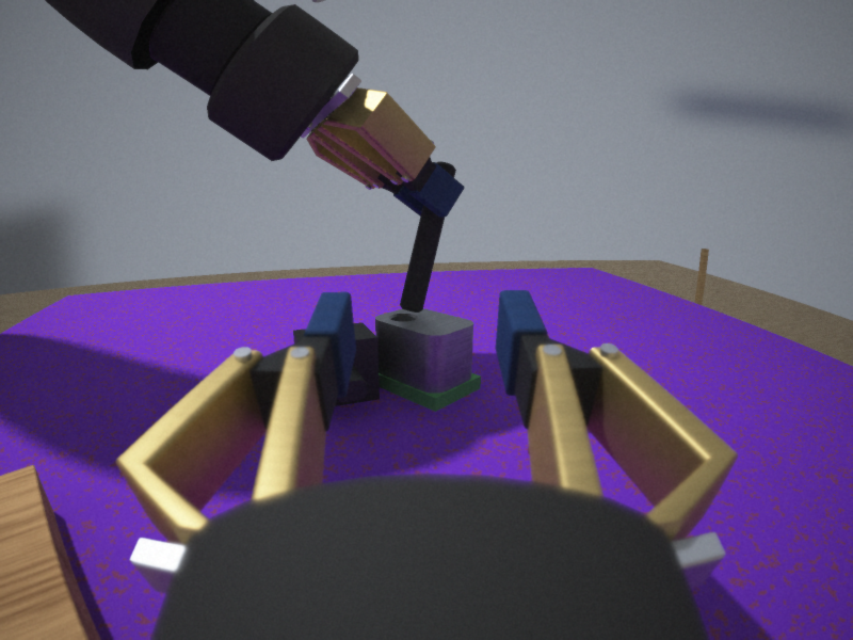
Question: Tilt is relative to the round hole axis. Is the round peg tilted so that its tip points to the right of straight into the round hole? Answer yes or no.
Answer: no
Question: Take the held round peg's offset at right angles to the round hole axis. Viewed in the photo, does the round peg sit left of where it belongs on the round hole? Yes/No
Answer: No
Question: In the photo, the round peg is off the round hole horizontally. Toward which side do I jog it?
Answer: The left side
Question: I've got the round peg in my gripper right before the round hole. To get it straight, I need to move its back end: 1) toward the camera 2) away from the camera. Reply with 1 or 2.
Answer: 1
